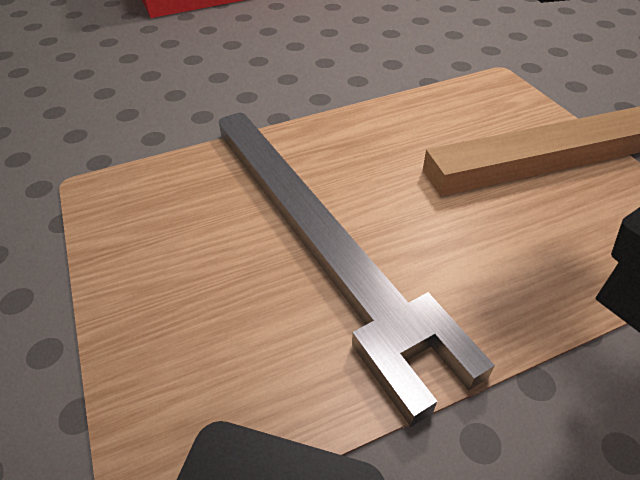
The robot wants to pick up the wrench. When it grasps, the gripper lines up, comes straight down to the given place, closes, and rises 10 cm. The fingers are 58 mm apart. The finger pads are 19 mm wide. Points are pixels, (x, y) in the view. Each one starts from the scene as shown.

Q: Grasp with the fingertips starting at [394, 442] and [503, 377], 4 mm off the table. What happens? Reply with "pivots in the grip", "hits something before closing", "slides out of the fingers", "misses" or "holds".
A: pivots in the grip

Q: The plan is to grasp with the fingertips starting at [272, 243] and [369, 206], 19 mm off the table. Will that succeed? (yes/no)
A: no

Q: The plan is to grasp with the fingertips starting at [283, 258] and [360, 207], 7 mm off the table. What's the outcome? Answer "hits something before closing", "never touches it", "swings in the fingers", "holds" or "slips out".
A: holds

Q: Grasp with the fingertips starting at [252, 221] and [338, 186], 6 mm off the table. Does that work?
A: Yes

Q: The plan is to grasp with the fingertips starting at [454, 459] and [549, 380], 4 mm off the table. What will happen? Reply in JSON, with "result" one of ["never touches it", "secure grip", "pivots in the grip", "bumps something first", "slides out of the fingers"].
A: {"result": "never touches it"}

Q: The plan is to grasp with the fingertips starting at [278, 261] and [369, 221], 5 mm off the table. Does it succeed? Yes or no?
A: Yes

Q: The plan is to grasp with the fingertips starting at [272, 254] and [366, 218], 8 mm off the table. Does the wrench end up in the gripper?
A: Yes

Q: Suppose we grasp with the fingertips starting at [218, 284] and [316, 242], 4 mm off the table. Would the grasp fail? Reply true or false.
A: true

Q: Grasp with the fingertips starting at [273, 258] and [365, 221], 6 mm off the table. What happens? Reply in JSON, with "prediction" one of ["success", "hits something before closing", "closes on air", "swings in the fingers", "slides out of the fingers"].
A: {"prediction": "success"}

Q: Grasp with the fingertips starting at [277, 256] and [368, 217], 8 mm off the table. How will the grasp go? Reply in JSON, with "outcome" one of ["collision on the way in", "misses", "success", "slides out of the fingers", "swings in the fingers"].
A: {"outcome": "success"}
